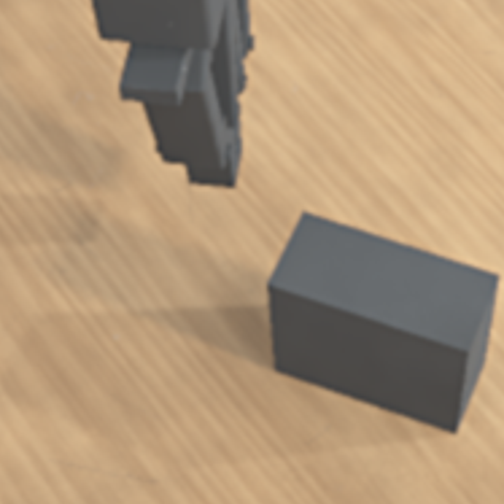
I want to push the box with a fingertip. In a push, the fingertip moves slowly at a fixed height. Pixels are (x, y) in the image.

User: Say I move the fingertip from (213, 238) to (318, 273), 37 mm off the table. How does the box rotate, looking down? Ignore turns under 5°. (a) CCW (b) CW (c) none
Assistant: c
